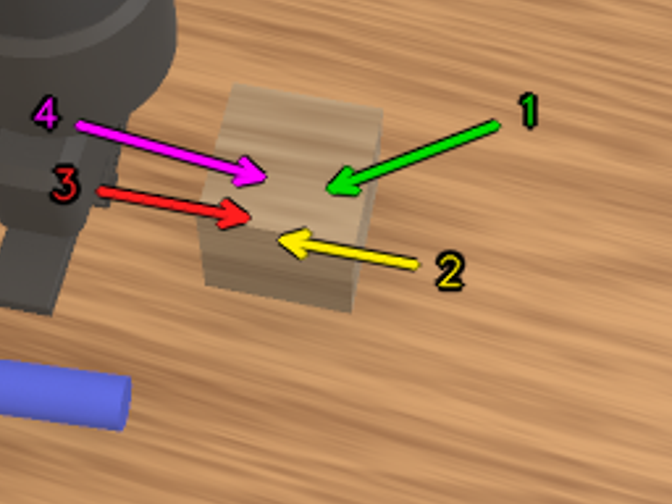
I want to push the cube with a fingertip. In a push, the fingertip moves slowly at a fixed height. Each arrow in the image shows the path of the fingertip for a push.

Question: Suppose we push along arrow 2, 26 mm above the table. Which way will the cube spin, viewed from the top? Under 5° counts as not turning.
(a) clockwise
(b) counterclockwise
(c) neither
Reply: a

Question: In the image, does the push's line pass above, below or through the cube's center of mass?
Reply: Below it

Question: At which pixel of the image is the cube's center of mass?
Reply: [292, 198]

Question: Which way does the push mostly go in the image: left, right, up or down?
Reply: left
